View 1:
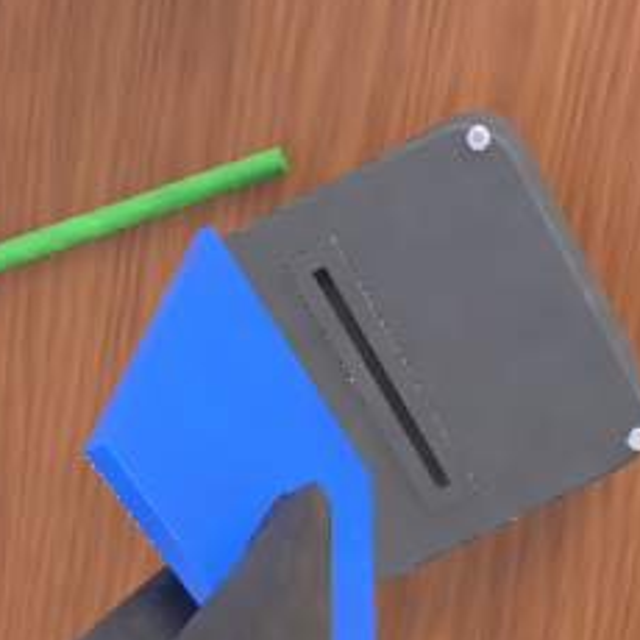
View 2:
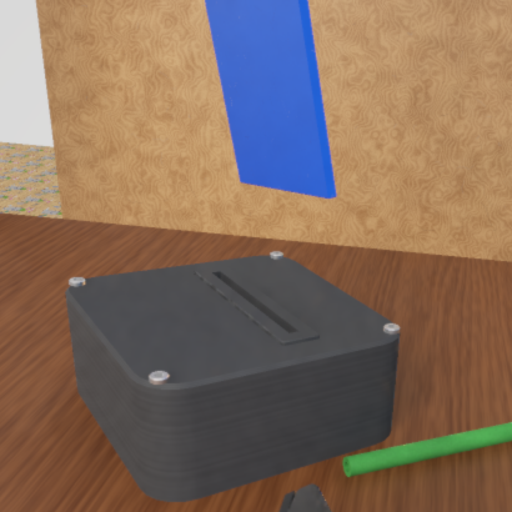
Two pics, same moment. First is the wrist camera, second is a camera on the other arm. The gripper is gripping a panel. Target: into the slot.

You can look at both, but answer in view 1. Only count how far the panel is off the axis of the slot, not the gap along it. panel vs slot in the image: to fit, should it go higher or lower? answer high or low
low
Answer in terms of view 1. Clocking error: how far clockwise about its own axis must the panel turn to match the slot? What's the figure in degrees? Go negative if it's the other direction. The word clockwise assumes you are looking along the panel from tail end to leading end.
-1
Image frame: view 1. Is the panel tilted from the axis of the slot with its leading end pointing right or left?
left
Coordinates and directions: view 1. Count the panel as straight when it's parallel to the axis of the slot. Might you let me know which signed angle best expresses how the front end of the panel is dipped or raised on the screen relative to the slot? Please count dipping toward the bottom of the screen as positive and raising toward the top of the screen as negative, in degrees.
-5°
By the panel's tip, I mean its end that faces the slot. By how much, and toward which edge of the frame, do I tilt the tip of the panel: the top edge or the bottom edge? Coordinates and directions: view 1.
5° toward the bottom edge
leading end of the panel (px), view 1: x=288, y=359
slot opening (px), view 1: x=383, y=380
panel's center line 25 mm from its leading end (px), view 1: x=279, y=418
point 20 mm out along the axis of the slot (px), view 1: x=366, y=412
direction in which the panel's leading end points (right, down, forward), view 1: [-0.20, -0.29, 0.94]
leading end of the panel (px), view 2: x=283, y=189
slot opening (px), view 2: x=251, y=299
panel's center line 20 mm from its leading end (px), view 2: x=270, y=115
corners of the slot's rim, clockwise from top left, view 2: x=211, y=272, x=220, y=271, x=299, y=331, x=289, y=333
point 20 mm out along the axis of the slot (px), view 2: x=251, y=240
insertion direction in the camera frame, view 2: [-0.07, 0.89, 0.45]
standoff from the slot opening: 41.1 mm
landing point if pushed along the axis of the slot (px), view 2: x=281, y=322
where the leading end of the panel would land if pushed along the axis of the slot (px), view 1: x=336, y=301
